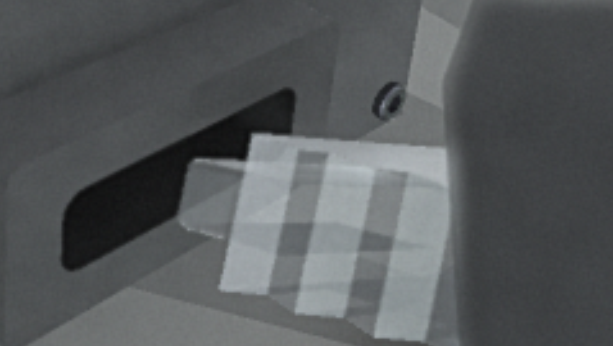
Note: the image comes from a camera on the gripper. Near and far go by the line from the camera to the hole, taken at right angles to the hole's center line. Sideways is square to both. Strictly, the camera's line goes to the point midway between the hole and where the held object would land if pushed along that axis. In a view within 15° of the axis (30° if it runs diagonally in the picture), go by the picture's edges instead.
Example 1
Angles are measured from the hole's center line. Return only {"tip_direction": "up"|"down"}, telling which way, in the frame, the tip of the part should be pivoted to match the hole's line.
{"tip_direction": "up"}
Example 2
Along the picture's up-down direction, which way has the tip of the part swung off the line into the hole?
Downward
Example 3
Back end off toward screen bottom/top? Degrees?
Toward screen top, 13°
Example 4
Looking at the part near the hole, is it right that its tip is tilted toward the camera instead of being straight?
No
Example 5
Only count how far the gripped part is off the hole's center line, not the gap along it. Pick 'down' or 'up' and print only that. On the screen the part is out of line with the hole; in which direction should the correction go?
down
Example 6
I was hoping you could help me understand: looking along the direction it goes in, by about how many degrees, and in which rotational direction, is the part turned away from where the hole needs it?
27° clockwise
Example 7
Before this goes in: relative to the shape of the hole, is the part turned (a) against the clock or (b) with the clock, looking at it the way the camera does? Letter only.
b
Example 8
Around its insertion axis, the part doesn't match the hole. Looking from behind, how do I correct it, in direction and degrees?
Counter-clockwise by 27°
